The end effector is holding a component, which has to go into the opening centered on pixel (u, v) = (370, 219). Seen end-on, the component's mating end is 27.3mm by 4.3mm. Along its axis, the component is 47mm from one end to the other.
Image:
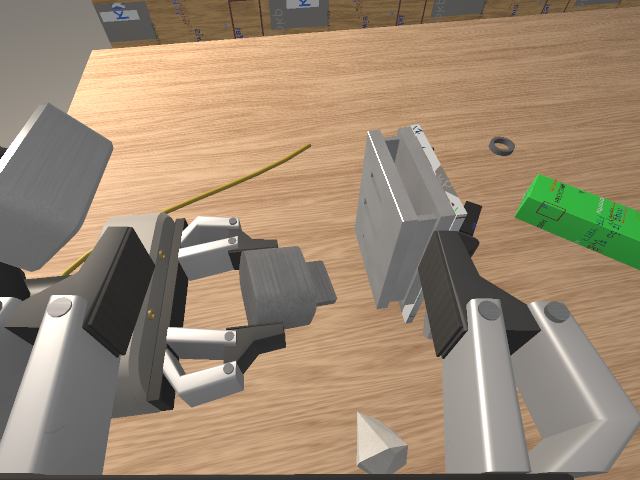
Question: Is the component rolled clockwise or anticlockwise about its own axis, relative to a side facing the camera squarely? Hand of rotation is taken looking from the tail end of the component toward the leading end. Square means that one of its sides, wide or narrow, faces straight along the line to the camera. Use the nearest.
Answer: Anticlockwise
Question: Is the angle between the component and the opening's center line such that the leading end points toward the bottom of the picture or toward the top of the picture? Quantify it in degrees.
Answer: Down, 1°
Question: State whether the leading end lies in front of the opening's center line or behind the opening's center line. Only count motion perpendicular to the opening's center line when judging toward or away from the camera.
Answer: Behind
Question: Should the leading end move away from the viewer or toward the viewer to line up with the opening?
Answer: Toward
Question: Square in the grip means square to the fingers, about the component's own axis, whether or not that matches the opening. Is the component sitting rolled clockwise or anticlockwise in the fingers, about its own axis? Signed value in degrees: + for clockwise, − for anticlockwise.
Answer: -2
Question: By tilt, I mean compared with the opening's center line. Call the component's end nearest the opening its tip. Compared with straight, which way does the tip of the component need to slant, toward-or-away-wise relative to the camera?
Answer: Toward the camera
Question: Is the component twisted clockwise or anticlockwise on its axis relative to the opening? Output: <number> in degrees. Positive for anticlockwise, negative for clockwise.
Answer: 1
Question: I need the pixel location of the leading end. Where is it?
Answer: (328, 281)
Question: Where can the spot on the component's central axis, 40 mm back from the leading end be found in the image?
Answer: (260, 290)
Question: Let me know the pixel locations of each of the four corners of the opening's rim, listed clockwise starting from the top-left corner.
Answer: (364, 197), (377, 235), (376, 242), (363, 204)
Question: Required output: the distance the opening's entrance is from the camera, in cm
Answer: 20.5 cm
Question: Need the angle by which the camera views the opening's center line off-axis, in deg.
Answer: 76°
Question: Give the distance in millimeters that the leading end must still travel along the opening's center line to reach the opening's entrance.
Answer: 27 mm
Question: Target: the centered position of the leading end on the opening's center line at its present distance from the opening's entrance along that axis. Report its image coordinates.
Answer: (323, 224)
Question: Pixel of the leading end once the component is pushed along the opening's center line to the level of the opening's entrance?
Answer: (374, 274)
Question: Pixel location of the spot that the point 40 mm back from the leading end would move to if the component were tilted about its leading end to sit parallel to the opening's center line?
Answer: (259, 290)
